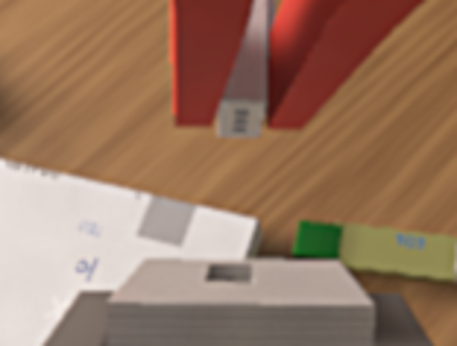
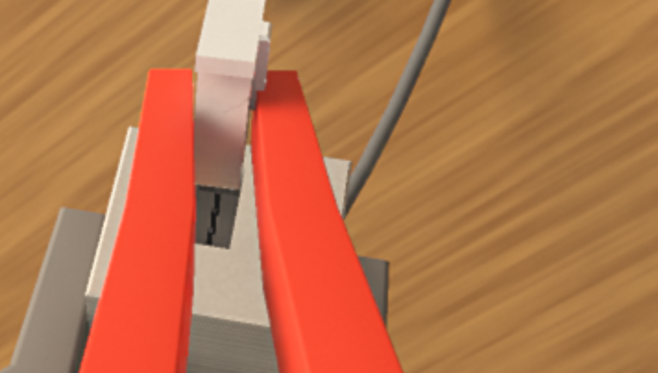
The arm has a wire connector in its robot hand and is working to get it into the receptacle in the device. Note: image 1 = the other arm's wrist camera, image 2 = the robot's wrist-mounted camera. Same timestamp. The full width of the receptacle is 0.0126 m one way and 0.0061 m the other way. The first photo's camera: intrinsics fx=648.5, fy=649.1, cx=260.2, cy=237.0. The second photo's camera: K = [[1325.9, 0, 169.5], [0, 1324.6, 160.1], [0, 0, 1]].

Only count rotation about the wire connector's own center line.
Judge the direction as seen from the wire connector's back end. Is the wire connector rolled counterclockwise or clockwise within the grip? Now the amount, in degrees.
Clockwise, 7.8°

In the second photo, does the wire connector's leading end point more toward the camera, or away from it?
Away

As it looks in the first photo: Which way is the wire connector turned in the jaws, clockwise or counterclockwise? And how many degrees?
Counterclockwise, 7.8°

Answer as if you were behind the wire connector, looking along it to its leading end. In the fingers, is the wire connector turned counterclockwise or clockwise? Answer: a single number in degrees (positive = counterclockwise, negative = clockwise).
-7.8

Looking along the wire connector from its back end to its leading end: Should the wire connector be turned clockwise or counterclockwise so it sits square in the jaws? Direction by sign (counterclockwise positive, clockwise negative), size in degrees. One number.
7.8
